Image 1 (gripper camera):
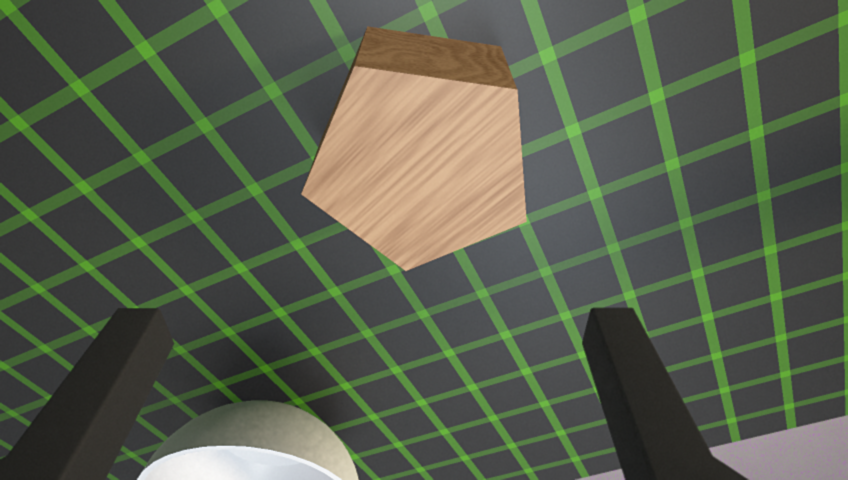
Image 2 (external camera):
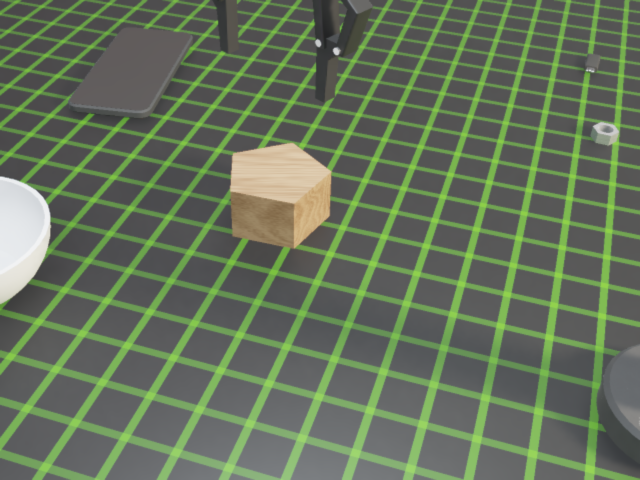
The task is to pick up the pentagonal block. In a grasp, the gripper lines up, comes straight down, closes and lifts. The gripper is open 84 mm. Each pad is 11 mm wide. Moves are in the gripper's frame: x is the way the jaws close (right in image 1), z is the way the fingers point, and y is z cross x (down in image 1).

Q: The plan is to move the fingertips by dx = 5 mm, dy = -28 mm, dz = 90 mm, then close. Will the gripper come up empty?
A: Yes.

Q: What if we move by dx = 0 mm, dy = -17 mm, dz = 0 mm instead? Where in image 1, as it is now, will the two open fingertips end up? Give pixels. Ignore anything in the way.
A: (139, 259) and (603, 258)

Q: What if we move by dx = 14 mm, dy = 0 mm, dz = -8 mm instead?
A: (224, 356) and (668, 355)

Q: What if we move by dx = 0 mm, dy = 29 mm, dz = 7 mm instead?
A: (213, 392) and (557, 391)

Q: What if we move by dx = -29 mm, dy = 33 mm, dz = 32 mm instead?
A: (145, 329) and (438, 329)

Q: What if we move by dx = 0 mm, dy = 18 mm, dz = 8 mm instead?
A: (203, 355) and (564, 355)

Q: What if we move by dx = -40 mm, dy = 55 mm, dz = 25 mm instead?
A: (121, 396) and (400, 396)

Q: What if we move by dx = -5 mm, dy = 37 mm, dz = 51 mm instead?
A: (248, 292) and (510, 292)
